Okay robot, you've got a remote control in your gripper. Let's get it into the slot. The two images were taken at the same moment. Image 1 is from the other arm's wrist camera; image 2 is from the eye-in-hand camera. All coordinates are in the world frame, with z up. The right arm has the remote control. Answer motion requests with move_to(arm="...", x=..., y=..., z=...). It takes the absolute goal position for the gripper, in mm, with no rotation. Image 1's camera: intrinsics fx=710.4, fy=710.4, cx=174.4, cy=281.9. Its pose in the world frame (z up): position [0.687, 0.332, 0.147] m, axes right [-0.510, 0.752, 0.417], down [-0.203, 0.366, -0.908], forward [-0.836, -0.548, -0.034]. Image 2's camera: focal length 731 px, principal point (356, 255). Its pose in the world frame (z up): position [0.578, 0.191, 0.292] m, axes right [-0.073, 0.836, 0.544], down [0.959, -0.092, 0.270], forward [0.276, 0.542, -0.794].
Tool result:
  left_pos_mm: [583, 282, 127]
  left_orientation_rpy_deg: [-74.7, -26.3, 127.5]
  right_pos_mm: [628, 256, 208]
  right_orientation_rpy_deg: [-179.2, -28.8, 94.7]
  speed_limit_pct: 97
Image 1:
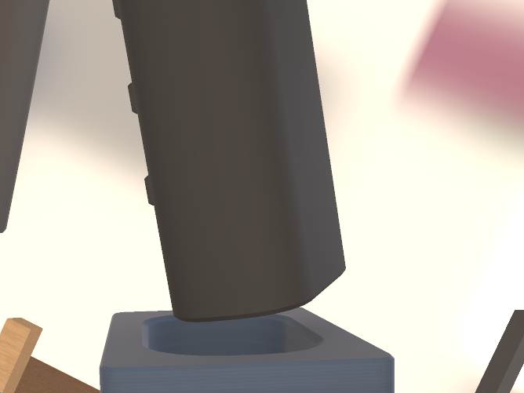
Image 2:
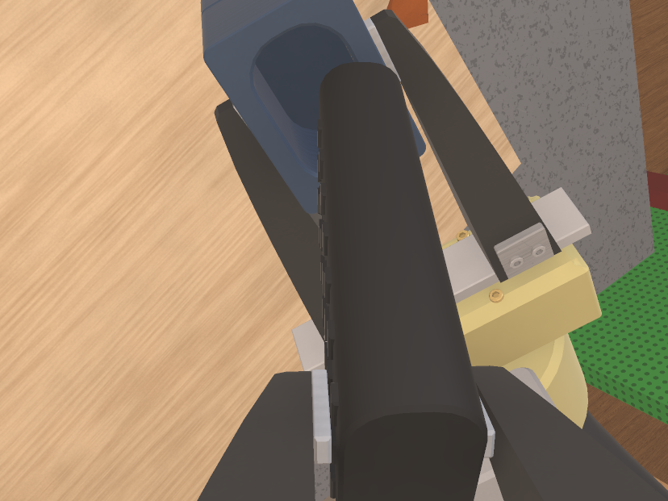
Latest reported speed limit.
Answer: 97%
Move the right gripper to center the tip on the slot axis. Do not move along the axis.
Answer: move_to(arm="right", x=625, y=248, z=206)
